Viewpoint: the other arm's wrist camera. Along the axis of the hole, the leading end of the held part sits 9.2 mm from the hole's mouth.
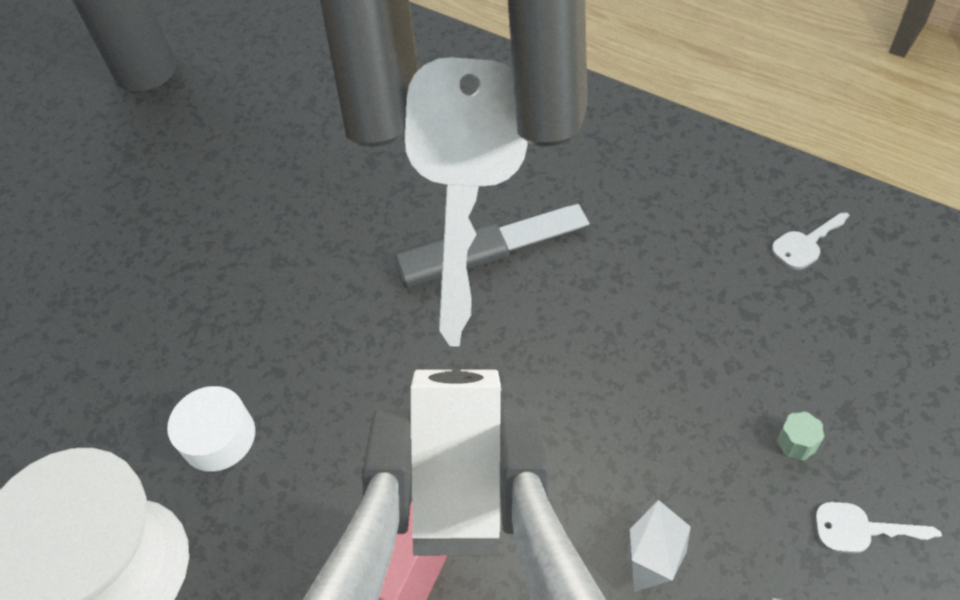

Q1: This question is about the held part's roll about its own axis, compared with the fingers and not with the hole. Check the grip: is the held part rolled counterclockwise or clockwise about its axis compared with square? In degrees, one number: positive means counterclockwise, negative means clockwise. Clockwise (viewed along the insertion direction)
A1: 21
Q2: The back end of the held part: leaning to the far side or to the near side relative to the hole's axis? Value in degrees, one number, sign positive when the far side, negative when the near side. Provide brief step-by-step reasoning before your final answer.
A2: If it were straight, the held part would be seen about 78° from end-on
It's seen about 74° from end-on
Its back end leans 78 - 74 = 4° to the near side, so its leading end points to the far side
Final answer: -4
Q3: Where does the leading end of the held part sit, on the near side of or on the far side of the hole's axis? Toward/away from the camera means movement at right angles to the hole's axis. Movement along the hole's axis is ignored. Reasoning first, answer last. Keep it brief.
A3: Leading end at (454, 344), hole at (456, 377)
Gap along the axis ≈ 9.2 mm
Pushed straight in, it lands at (454, 389)
Its miss has a component of 12.3 px to the near side
Scale that way ≈ 1.19 px/mm
Offset = 12.3 / 1.19 = 10.3 mm
Final answer: near side
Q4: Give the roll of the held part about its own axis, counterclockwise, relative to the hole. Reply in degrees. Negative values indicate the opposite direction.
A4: 7
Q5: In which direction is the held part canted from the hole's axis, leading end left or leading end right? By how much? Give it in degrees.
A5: left, 3°
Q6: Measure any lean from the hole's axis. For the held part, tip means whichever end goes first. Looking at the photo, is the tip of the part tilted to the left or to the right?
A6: To the left.
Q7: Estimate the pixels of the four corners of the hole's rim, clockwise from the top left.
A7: (440, 376), (471, 376), (471, 378), (440, 378)
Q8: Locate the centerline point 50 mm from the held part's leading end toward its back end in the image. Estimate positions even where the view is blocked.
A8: (468, 85)
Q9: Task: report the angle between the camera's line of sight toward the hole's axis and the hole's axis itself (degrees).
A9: 76°
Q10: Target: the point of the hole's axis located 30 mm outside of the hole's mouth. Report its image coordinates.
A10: (455, 236)
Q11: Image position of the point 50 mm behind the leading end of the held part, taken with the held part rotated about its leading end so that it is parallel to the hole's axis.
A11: (453, 86)
